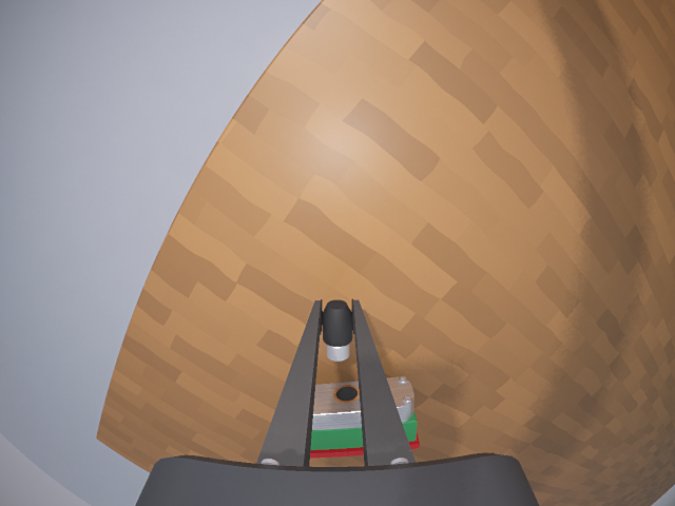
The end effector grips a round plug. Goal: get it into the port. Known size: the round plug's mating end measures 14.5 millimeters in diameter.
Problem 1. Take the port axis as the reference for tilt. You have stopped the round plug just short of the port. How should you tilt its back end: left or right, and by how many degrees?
Left, 5°

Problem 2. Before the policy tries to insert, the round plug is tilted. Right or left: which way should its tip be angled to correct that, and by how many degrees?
Right, 5 degrees

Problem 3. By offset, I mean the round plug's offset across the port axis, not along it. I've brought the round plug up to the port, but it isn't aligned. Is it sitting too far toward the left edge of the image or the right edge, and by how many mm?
The left edge, 2.4 mm

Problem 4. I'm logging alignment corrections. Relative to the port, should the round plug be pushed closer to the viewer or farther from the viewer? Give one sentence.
It should be pushed farther from the viewer.

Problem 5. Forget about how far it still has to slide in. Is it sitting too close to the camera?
Yes

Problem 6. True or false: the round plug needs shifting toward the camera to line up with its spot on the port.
False
